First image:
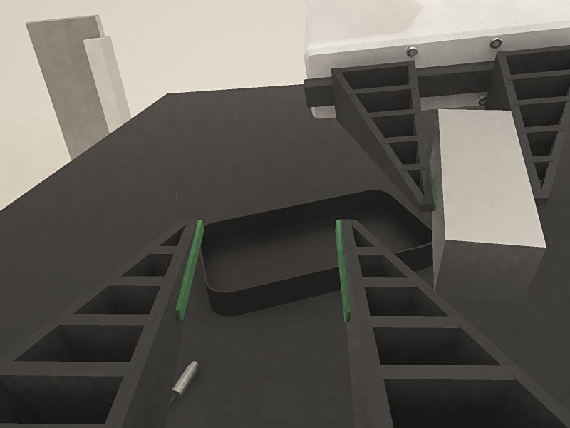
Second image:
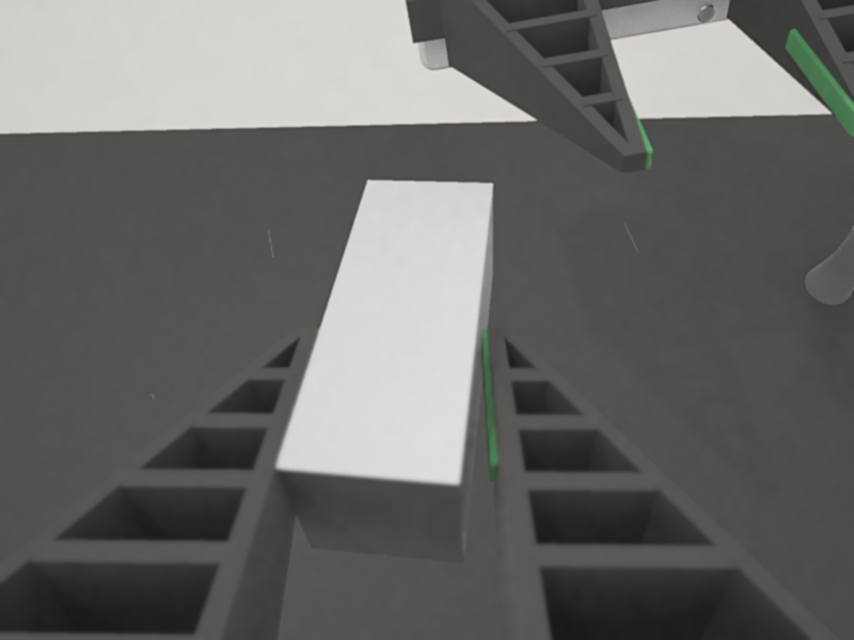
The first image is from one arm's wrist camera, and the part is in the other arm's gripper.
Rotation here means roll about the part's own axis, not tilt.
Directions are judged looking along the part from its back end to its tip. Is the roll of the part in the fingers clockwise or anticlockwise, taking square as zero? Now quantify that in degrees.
anticlockwise, 3°
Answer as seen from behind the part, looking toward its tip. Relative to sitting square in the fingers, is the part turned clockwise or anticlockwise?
anticlockwise
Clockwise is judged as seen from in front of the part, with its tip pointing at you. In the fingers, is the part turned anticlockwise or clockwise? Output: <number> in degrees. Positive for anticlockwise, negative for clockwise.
-3
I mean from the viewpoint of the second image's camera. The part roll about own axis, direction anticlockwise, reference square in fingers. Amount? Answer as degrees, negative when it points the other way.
3
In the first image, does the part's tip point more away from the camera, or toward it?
toward
